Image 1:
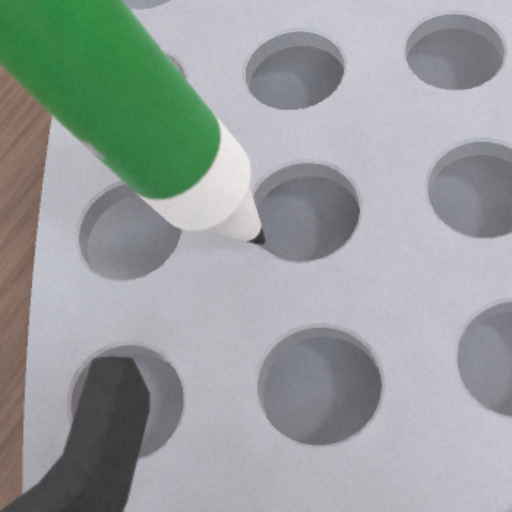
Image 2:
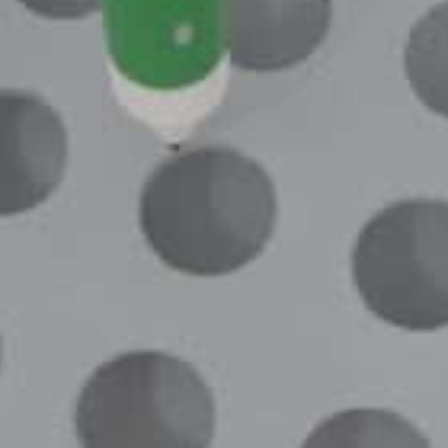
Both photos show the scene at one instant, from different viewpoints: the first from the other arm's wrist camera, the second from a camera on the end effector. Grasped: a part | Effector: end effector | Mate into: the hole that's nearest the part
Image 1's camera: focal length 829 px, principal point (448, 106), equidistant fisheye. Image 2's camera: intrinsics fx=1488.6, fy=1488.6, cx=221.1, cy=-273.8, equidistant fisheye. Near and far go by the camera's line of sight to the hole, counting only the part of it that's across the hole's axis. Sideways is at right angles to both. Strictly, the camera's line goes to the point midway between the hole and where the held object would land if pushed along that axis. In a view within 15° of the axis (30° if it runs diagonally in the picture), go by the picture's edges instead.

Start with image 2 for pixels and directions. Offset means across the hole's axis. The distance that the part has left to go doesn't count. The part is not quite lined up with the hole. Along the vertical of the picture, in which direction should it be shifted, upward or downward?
Downward
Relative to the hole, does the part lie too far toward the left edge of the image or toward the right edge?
It lies too far toward the left edge.
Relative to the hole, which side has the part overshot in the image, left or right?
Left
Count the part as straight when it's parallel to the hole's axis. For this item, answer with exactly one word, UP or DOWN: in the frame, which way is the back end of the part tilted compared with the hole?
UP
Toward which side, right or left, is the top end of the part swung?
right
